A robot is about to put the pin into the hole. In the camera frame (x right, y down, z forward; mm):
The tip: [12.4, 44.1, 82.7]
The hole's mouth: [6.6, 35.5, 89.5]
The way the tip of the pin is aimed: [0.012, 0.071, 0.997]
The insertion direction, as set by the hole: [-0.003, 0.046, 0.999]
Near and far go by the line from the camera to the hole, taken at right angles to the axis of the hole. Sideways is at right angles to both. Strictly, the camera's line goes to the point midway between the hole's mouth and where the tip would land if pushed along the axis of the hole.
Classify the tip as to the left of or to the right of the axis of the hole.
Right

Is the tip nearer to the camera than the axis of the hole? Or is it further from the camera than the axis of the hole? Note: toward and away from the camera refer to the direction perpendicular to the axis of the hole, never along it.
Further

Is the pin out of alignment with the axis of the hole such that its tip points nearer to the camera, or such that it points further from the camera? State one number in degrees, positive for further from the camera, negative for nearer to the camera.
1.6
